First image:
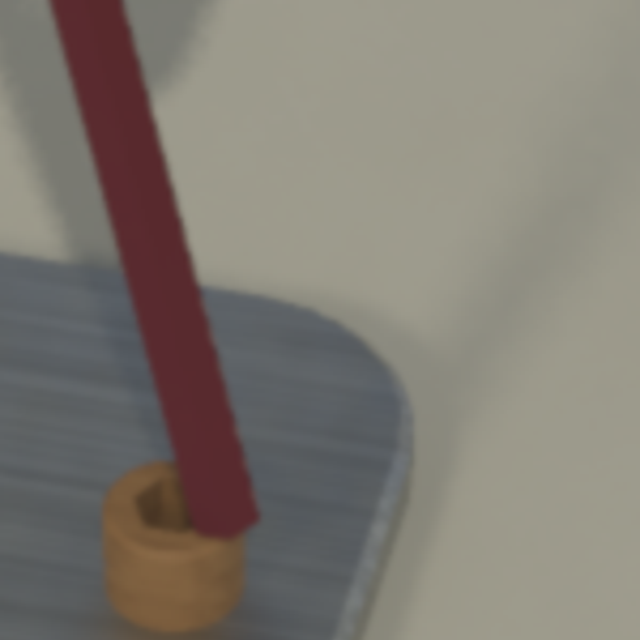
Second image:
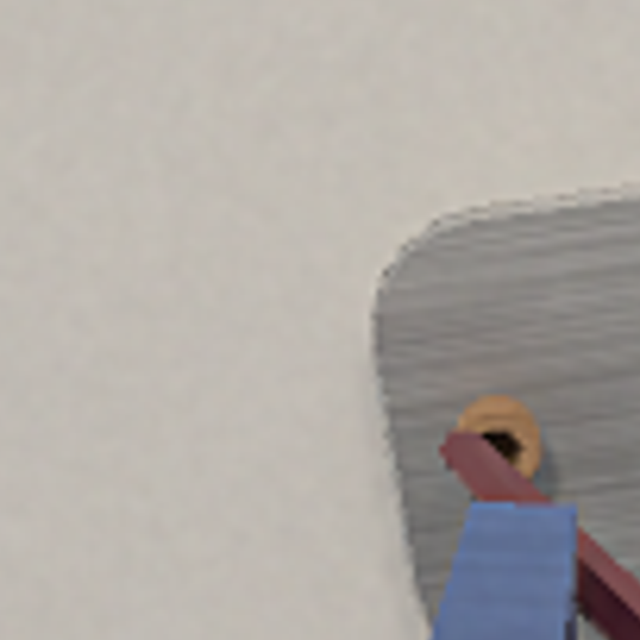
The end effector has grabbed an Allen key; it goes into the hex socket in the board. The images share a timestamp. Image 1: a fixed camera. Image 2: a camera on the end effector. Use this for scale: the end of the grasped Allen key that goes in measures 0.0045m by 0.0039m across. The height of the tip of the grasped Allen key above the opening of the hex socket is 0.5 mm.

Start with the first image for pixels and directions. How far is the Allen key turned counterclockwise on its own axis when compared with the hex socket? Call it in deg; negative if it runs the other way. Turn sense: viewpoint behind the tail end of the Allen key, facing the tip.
-9

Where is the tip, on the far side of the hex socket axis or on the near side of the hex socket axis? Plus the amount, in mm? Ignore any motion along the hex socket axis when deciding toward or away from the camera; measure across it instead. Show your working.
The first image: tip at [226, 518], hex socket at [173, 505]
The second image: tip at [461, 450], hex socket at [498, 452]
Let g be the gap along the axis, d the offset away from the first image's camera, and s the offset to the right in the first image
s ≈ 3.1 mm
In the first image it looks -0.8 mm out along the axis: 0.7 g + 0.71 d = -0.8
In the second image it looks -0.5 mm out along the axis: 0.22 g + 0.92 d + 0.32 s = -0.5
Solving: g = 0.7 mm, d = -1.8 mm
So: 1.8 mm to the near side

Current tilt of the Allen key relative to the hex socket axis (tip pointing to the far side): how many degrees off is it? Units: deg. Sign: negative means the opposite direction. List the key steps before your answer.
If it were straight, the Allen key would be seen about 44° from end-on
It's seen about 48° from end-on
Its tail end leans 48 - 44 = 4° to the far side, so its tip points to the near side
So: -4
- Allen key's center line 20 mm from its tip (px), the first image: [158, 264]
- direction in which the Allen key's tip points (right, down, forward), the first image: [0.26, 0.72, 0.64]
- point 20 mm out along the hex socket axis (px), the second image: [501, 505]
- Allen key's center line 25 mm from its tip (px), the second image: [519, 508]
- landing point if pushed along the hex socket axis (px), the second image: [461, 448]
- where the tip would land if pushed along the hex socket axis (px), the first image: [226, 525]
